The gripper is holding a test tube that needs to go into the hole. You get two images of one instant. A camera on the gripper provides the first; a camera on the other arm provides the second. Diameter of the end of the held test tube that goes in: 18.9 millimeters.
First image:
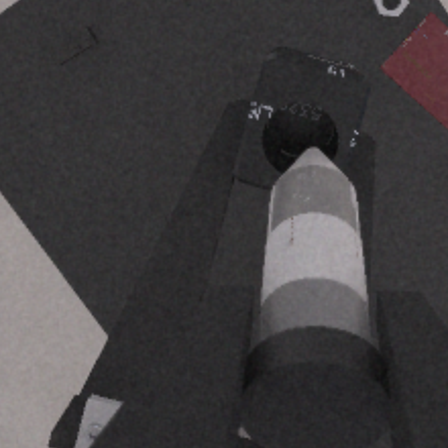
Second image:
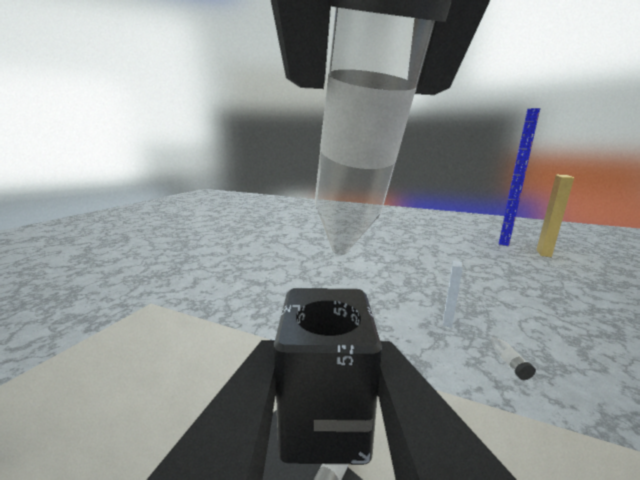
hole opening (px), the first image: (300, 140)
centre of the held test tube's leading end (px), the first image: (313, 155)
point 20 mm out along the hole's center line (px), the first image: (299, 155)
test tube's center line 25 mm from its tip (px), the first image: (313, 224)
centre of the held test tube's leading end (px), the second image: (339, 250)
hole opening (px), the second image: (328, 316)
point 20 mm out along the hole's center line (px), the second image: (329, 260)
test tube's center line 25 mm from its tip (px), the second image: (353, 179)
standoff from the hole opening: 22.9 mm
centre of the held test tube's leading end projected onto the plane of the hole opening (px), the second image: (337, 313)
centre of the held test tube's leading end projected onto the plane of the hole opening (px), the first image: (312, 138)

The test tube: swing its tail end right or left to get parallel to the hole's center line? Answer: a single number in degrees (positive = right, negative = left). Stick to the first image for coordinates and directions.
0

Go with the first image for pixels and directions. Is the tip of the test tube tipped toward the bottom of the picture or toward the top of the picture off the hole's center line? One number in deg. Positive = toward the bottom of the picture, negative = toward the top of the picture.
-22

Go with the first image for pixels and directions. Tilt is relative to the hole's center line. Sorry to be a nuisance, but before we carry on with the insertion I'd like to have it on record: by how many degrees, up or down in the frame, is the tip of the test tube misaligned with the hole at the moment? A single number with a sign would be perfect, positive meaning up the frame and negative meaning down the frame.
+22°

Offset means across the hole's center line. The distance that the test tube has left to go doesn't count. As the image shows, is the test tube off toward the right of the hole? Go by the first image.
Yes

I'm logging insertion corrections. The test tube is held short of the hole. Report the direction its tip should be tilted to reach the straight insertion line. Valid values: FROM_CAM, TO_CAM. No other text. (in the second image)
TO_CAM

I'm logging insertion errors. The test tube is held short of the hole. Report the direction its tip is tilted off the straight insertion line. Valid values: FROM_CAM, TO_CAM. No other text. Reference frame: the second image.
FROM_CAM

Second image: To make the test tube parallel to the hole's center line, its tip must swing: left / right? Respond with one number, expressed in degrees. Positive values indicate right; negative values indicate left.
6

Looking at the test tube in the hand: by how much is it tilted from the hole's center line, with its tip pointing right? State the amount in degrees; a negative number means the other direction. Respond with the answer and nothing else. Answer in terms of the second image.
-6
